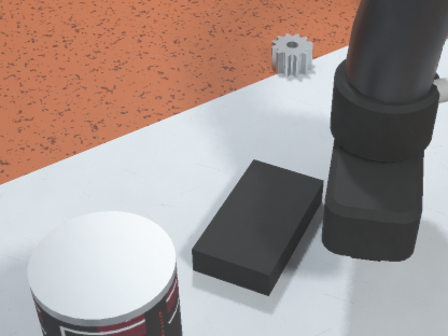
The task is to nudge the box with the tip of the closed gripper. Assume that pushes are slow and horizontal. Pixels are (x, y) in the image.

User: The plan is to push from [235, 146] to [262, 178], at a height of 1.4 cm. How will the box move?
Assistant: It slides, and turns clockwise by about 15° (seen from above).
